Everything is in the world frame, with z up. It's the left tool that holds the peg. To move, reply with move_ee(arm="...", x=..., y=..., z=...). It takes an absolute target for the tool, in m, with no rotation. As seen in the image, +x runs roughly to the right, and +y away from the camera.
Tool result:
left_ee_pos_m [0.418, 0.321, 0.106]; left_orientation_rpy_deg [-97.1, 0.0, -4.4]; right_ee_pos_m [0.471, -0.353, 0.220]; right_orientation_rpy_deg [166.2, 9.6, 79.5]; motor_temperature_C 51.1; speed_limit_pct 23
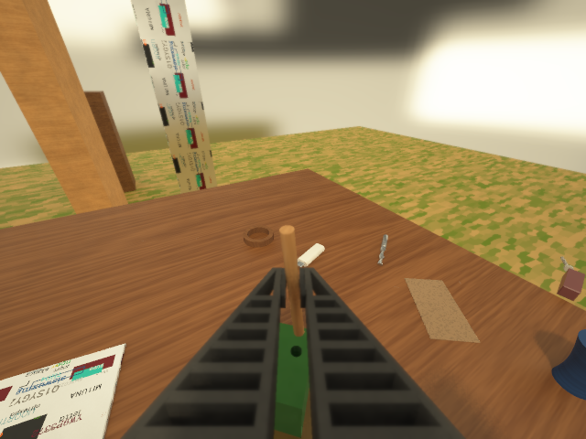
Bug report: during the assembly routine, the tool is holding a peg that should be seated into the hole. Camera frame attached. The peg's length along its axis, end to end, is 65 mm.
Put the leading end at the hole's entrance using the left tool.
move_ee(arm="left", x=0.417, y=0.321, z=0.088)

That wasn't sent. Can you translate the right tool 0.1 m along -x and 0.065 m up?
move_ee(arm="right", x=0.371, y=-0.353, z=0.285)

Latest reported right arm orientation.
[166.2, 9.6, 79.5]
